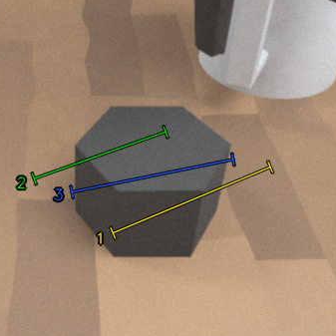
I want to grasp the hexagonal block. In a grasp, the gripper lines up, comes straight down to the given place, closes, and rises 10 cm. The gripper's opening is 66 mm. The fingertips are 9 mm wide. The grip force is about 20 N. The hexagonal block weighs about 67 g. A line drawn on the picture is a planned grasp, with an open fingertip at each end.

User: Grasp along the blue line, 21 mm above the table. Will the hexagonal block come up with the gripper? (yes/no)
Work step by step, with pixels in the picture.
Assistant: Open fingertips: (72, 191) and (233, 159)
Way in: clear.
The fingers overlap it by 13 mm from their tips.
Width at the pads: 53 mm
Once gripped, the pads press on it about 15° from head-on.
Weight: about 67 g
Center of mass: (149, 179), 3 mm horizontally from the middle of where it's gripped
The pads can hold that.
Answer: yes
